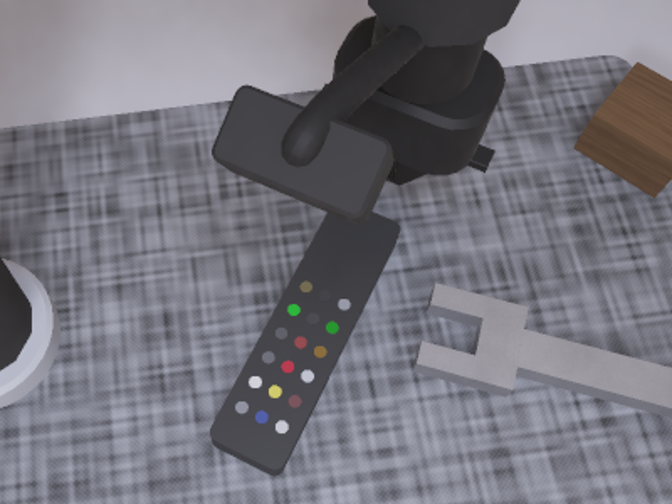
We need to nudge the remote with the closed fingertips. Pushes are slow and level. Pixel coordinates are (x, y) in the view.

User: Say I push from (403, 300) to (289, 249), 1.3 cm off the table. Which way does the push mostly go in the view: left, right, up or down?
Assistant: left

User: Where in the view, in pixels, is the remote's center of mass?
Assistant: (309, 330)

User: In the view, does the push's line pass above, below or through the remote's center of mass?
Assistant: Above it

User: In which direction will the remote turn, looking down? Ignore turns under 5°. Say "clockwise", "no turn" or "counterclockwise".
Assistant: counterclockwise
